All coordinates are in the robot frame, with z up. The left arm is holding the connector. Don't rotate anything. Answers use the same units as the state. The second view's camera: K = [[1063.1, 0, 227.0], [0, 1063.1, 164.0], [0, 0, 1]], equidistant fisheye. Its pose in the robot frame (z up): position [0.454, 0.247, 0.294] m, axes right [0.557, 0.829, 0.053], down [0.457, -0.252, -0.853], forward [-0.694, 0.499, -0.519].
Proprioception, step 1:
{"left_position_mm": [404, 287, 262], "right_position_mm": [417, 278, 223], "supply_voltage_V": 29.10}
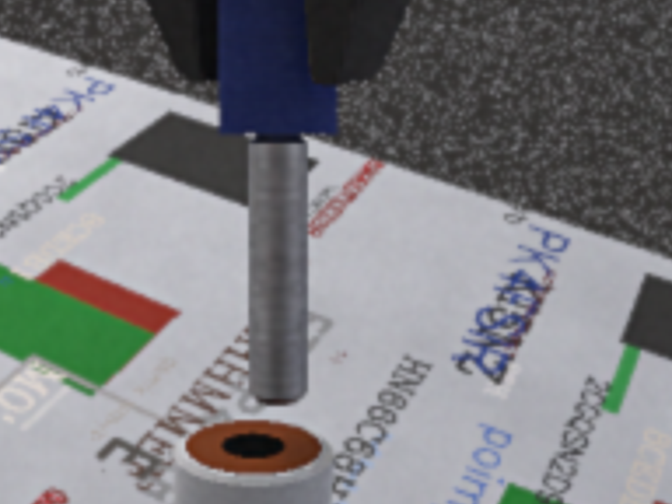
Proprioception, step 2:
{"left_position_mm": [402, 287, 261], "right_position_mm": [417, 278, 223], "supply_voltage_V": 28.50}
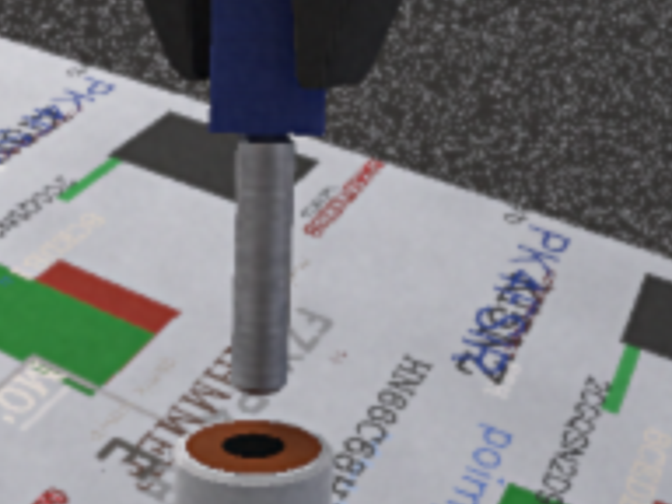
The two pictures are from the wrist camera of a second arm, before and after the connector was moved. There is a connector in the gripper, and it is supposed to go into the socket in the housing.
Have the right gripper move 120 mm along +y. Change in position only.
[0, 120, 0]

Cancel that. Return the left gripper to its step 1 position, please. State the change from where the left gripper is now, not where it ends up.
[2, 0, 1]

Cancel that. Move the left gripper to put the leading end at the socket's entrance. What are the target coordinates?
[406, 284, 260]
